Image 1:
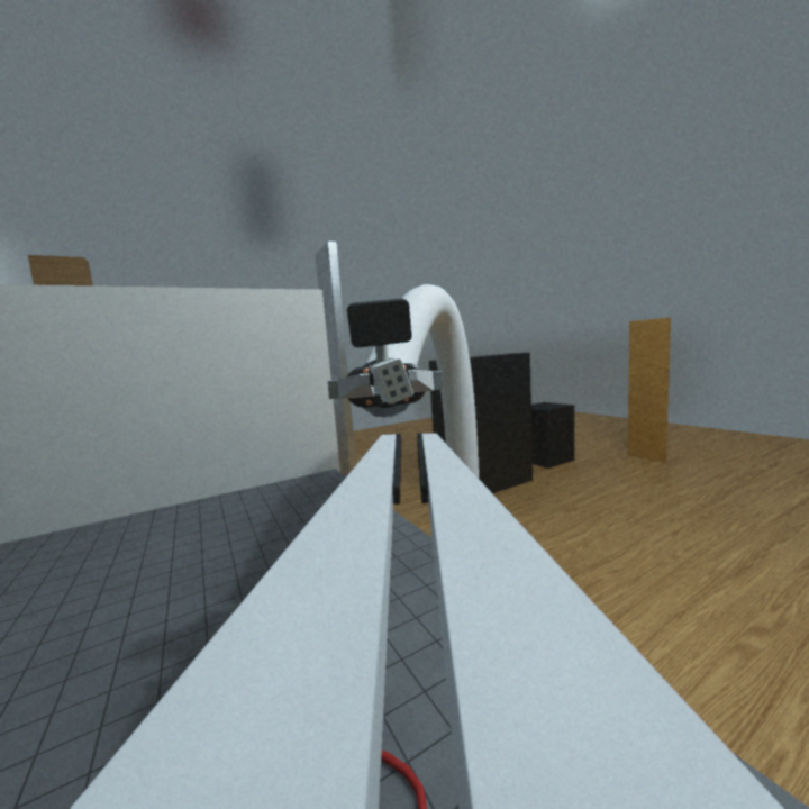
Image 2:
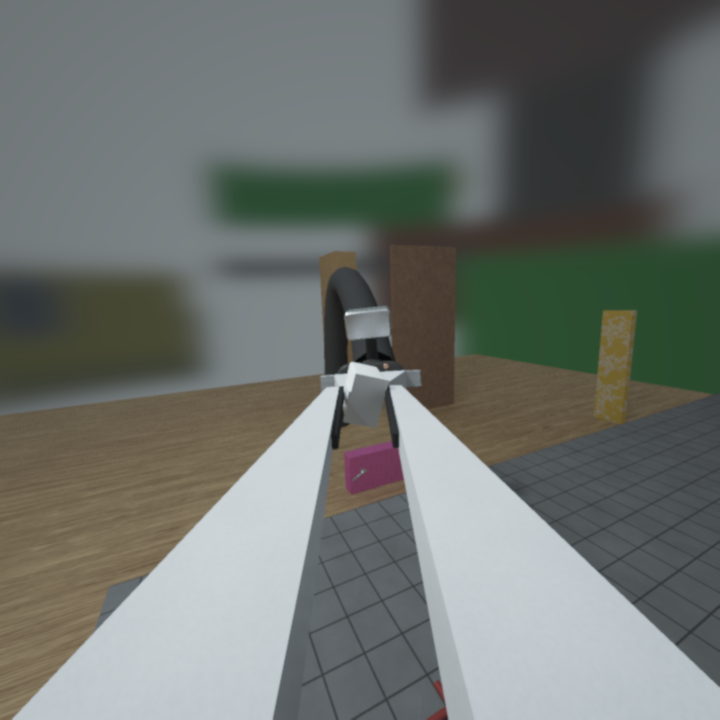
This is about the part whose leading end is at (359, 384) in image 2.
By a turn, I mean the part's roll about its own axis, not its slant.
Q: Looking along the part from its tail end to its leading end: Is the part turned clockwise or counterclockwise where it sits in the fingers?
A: clockwise

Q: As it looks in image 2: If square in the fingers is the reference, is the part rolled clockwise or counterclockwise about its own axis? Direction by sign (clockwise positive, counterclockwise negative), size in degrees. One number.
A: 15

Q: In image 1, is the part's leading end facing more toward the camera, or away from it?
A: toward

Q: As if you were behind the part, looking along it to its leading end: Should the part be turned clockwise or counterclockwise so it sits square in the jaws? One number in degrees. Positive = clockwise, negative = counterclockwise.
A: -15

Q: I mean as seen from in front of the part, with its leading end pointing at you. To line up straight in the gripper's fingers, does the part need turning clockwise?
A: yes
